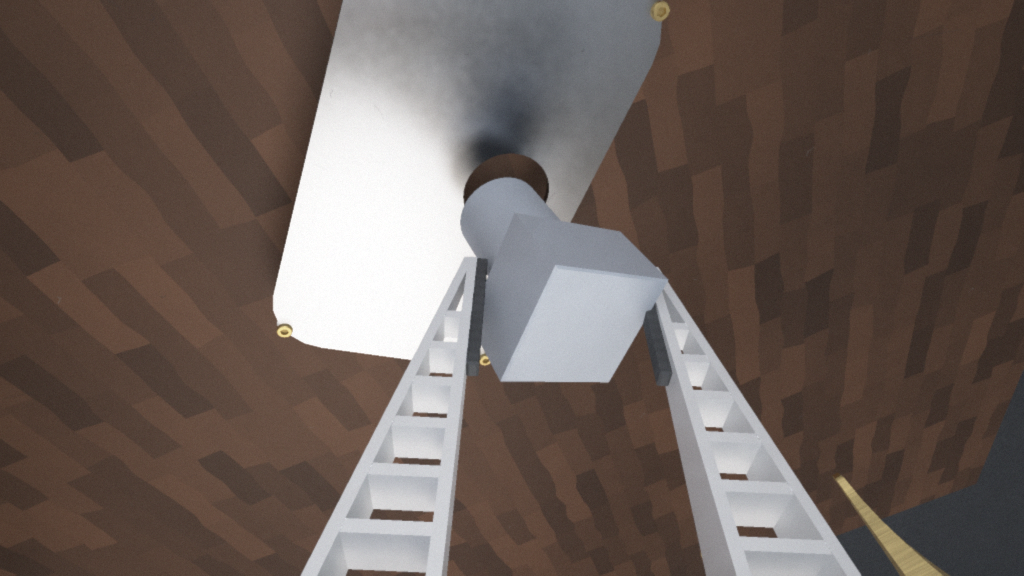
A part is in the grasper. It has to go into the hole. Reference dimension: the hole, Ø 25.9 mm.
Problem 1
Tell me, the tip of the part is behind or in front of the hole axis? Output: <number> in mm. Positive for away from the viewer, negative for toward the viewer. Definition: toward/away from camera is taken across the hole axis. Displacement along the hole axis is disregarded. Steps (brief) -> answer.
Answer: Tip at [500, 215], hole at [506, 194]
Gap along the axis ≈ 13.7 mm
Pushed straight in, it lands at [490, 191]
Its miss has a component of 8.6 px toward the viewer
Scale that way ≈ 2.94 px/mm
Offset = 8.6 / 2.94 = 2.9 mm
Final answer: -2.9
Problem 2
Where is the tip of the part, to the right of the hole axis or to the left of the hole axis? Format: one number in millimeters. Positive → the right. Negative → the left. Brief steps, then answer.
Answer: Tip at [500, 215], hole at [506, 194]
Gap along the axis ≈ 13.7 mm
Pushed straight in, it lands at [490, 191]
Its miss has a component of 13.9 px to the left
Scale that way ≈ 3.41 px/mm
Offset = 13.9 / 3.41 = 4.1 mm
Final answer: -4.1
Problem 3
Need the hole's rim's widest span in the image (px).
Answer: 88 px
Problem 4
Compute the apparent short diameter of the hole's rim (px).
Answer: 75 px
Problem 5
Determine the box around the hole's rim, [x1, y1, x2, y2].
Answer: [463, 153, 549, 231]
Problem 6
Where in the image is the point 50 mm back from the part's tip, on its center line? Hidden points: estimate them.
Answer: [585, 330]
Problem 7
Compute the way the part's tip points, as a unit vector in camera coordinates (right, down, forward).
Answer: [-0.38, -0.58, 0.72]
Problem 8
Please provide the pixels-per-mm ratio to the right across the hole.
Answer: 3.4
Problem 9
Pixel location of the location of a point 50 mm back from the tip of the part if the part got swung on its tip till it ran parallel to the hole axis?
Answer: [547, 338]
